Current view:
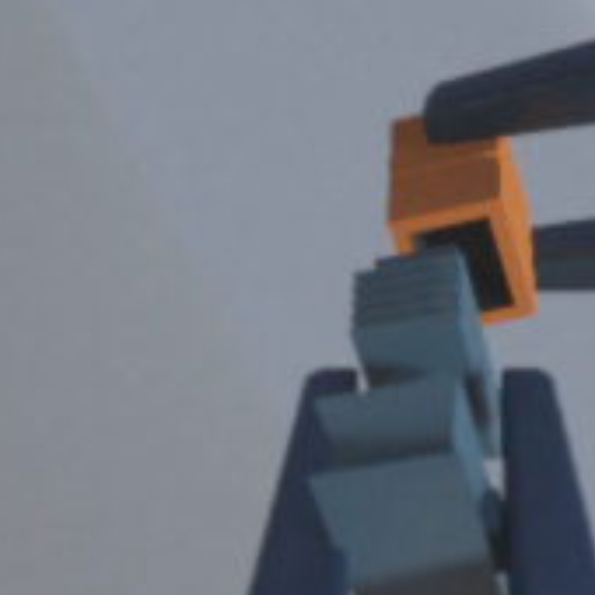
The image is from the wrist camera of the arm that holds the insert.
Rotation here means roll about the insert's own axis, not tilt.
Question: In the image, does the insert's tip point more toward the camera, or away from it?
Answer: away
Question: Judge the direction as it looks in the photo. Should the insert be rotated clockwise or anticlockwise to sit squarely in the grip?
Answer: clockwise
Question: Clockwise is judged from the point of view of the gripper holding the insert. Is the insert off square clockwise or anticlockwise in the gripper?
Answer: anticlockwise
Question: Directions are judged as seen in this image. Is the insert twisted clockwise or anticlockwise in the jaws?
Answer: anticlockwise
